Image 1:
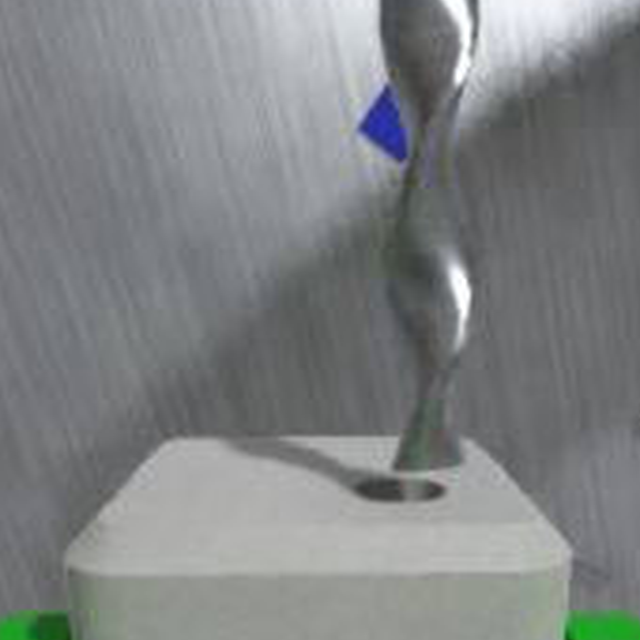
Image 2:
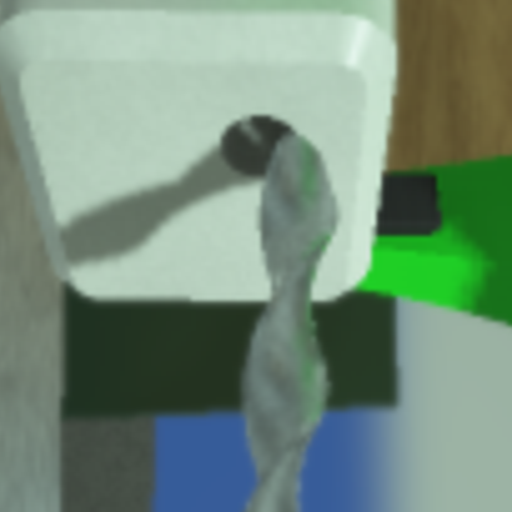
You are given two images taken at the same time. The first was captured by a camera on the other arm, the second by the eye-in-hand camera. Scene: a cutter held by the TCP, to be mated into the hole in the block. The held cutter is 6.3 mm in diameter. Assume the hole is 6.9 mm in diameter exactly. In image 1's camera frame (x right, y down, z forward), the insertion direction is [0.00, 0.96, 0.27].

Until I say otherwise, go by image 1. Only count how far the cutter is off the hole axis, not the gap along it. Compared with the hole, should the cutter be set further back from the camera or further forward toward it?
Further back
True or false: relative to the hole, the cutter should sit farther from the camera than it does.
True
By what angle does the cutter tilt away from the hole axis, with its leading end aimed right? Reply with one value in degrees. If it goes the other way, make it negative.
1.8
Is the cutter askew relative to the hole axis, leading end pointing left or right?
right
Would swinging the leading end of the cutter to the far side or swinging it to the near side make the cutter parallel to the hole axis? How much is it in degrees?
far side, 3.7°
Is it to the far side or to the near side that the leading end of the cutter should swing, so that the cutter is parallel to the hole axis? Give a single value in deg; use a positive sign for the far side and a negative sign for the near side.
3.7
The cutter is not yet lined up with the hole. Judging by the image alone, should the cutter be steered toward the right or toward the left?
Toward the left
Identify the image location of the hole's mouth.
(400, 489)
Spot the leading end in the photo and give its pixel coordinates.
(429, 466)
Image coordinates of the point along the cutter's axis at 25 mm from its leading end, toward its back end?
(428, 75)
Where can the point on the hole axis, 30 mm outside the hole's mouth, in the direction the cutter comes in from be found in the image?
(409, 40)
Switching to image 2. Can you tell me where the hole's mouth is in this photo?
(261, 147)
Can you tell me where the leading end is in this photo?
(303, 158)
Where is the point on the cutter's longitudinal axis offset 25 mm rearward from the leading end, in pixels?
(282, 432)
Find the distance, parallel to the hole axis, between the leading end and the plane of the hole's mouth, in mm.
2.7 mm
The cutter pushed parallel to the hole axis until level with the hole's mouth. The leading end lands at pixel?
(303, 133)
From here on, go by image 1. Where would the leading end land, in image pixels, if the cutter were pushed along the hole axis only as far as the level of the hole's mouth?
(428, 502)
